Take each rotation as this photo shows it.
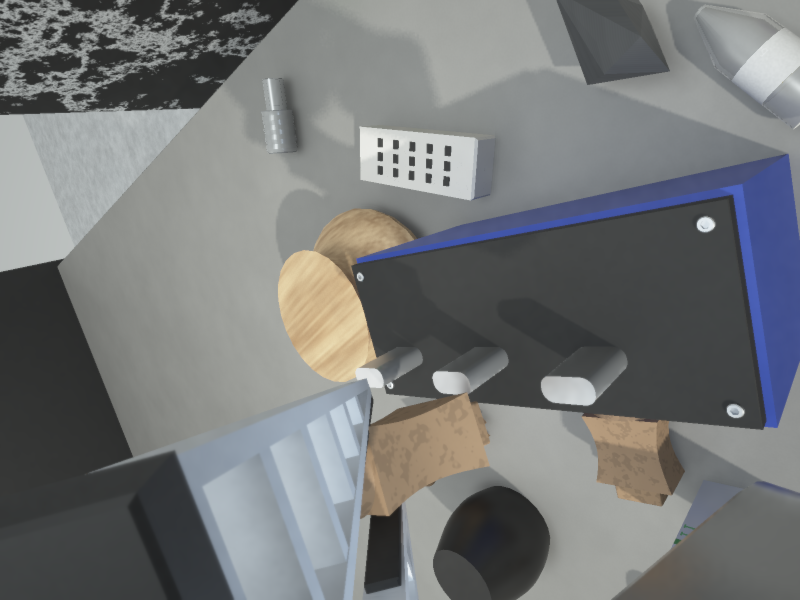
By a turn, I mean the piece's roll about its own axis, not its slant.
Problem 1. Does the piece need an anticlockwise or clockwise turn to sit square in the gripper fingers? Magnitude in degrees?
16 degrees clockwise
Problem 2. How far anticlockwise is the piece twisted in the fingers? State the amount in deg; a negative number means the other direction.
16
